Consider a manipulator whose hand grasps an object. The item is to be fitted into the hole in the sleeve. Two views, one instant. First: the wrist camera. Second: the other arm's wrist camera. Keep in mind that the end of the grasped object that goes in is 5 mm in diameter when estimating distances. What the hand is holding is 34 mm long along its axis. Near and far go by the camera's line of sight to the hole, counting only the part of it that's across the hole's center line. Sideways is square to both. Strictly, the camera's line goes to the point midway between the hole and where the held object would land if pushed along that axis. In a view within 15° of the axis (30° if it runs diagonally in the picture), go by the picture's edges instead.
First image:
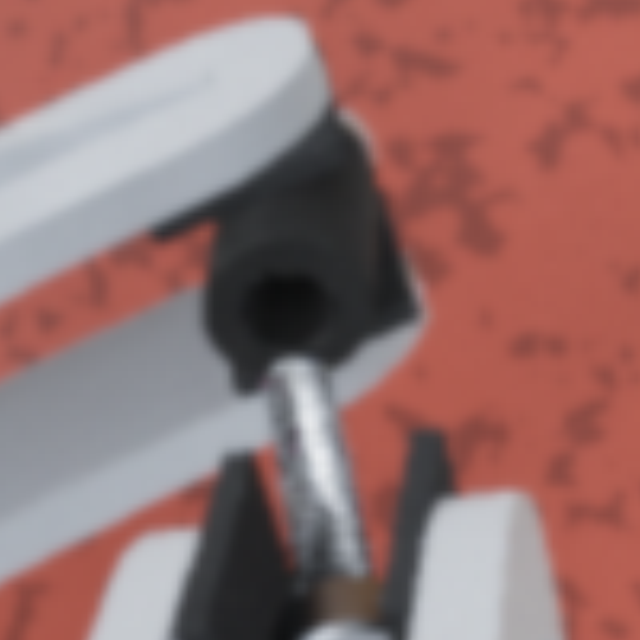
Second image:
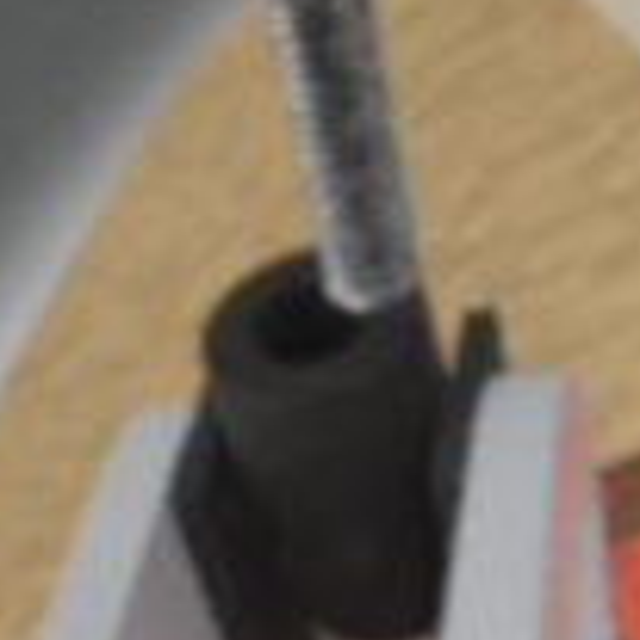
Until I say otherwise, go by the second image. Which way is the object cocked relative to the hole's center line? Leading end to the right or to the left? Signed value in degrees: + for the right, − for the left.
-4
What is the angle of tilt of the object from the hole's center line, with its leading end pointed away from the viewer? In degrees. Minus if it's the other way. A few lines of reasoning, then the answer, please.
If it were straight, the object would be seen about 50° from end-on
It's seen about 57° from end-on
Its tail end leans 57 - 50 = 7° away from the viewer, so its leading end points toward the viewer
Answer: -7
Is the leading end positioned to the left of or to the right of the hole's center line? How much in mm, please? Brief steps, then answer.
Leading end at (376, 281), hole at (310, 317)
Gap along the axis ≈ 2.9 mm
Pushed straight in, it lands at (387, 322)
Its miss has a component of 72.4 px to the right
Scale that way ≈ 19.05 px/mm
Offset = 72.4 / 19.05 = 3.8 mm
Answer: Right, 3.8 mm
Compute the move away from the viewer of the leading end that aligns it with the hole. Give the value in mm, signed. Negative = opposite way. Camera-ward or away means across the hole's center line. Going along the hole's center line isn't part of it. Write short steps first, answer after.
The second image: leading end at (376, 281), hole at (310, 317)
The first image: leading end at (298, 385), hole at (287, 312)
Let g be the gap along the axis, d the offset away from the second image's camera, and s the offset to the right in the second image
s ≈ 3.8 mm
In the second image it looks 0.6 mm out along the axis: 0.76 g + 0.65 d - 0.02 s = 0.6
In the first image it looks 5.2 mm out along the axis: 0.51 g - 0.63 d + 0.58 s = 5.2
Solving: g = 2.9 mm, d = -2.4 mm
Answer: 2.4
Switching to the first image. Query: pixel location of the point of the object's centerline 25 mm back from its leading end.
(340, 596)
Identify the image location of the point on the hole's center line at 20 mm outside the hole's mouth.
(275, 475)
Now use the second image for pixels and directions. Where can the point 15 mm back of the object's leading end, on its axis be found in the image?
(324, 19)
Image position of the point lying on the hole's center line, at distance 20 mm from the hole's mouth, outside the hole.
(212, 5)
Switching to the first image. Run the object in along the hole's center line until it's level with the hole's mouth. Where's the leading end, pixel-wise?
(299, 364)
